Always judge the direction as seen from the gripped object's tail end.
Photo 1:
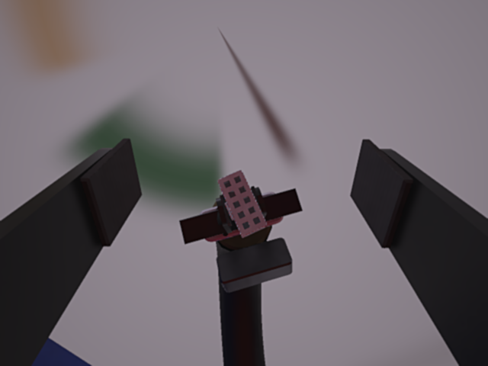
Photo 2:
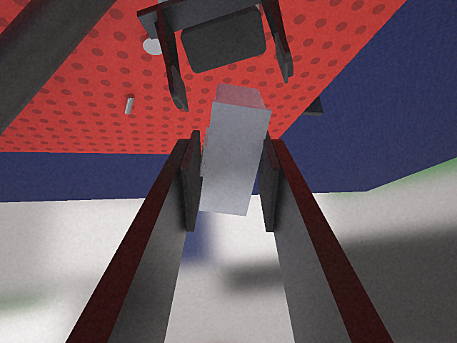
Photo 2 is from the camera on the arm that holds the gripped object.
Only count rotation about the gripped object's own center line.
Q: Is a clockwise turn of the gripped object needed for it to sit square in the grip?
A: no
